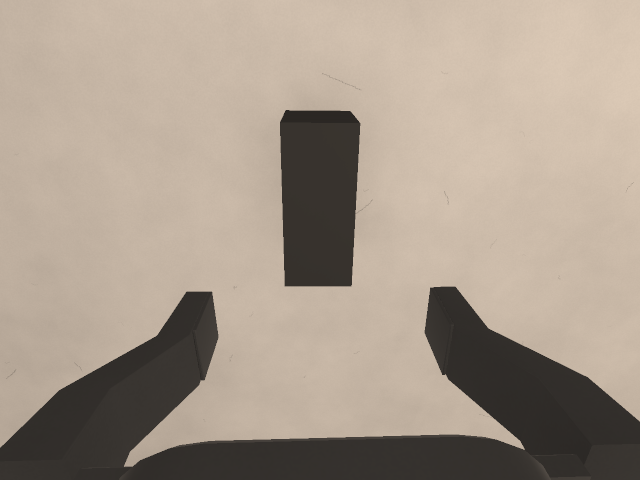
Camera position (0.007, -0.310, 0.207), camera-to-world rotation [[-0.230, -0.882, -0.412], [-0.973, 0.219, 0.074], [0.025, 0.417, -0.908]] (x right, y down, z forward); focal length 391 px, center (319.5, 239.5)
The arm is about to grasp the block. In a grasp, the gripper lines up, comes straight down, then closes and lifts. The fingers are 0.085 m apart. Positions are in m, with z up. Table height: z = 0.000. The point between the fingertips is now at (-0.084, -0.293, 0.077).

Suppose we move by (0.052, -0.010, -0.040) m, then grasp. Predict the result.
It's held firmly, and lifts cleanly.

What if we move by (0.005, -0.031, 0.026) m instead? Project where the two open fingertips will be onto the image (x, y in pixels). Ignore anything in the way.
(283, 328) and (538, 323)

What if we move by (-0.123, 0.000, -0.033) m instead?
(296, 445) and (436, 442)
